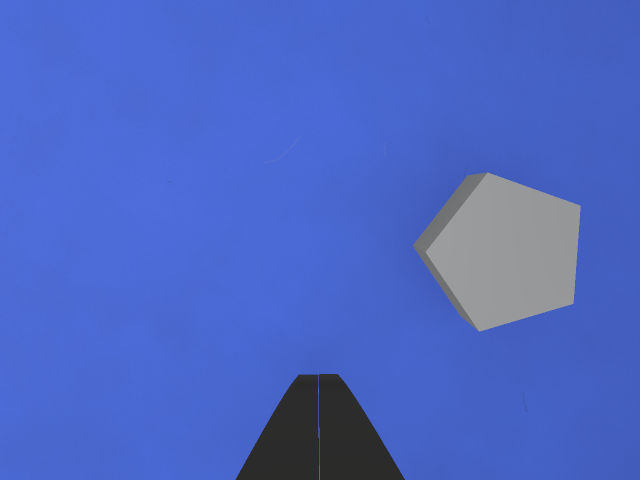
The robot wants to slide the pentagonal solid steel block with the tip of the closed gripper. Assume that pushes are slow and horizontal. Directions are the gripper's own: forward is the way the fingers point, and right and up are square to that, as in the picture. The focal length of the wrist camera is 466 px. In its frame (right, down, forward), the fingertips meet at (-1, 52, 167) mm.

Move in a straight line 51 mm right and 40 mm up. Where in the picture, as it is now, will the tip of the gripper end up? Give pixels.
(463, 272)

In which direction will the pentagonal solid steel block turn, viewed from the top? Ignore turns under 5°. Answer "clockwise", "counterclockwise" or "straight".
straight

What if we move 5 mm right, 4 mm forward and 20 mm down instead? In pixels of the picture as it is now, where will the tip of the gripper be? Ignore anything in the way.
(331, 431)

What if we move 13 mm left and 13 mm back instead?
(278, 402)
